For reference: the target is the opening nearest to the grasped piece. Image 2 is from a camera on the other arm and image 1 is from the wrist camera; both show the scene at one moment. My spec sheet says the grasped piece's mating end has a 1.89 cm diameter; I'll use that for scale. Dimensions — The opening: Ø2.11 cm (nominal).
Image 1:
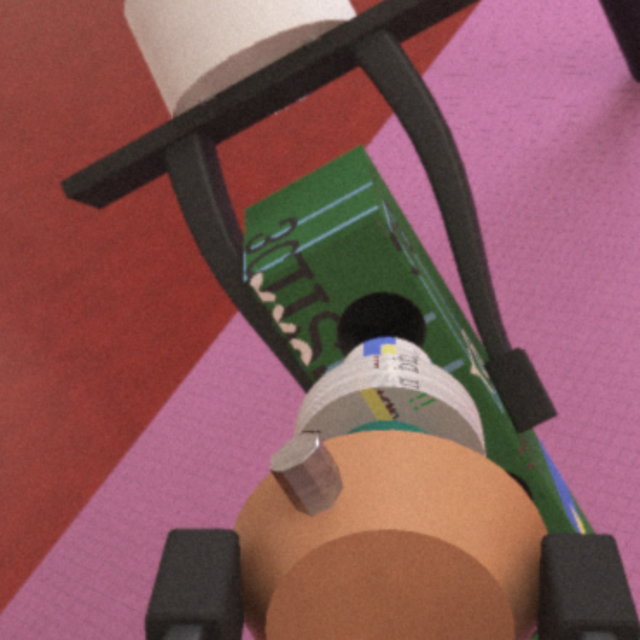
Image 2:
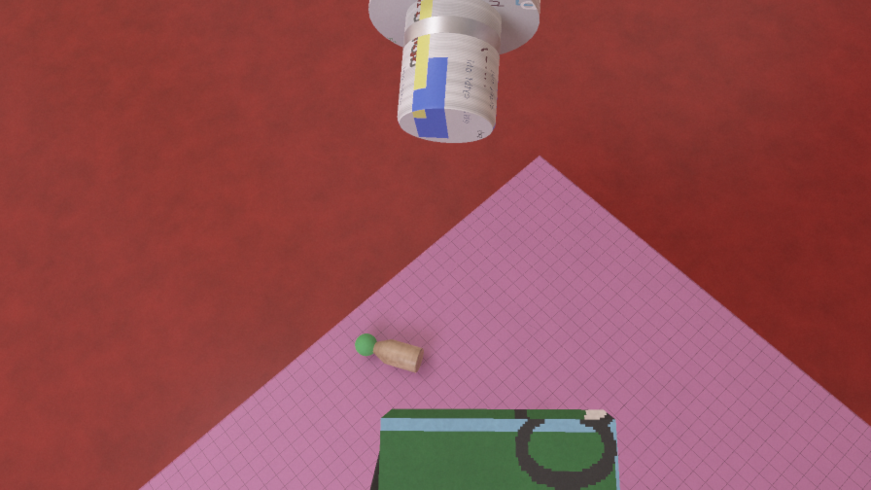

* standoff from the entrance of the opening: 5.3 cm
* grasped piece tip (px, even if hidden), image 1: [387, 378]
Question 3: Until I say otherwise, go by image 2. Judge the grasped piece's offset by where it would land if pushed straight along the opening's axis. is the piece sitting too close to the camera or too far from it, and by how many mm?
too close to the camera, 18 mm
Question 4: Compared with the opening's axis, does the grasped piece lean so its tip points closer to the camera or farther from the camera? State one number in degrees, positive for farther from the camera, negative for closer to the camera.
5.1
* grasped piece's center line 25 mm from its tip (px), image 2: [454, 8]
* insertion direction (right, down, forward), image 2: [-0.01, 0.96, -0.29]
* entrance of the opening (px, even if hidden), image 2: [476, 417]
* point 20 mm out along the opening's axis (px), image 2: [476, 316]
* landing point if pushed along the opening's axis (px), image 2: [443, 411]
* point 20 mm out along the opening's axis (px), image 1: [390, 374]
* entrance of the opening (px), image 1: [381, 332]
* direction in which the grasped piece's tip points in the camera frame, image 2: [-0.07, 0.98, -0.20]
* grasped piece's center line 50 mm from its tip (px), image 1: [388, 527]
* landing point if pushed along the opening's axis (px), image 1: [364, 262]
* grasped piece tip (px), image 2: [445, 126]
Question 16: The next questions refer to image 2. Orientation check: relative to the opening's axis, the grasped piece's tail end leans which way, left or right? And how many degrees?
right, 3.6°
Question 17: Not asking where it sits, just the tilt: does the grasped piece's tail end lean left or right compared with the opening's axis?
right
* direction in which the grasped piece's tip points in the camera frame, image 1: [0.06, -0.35, 0.94]
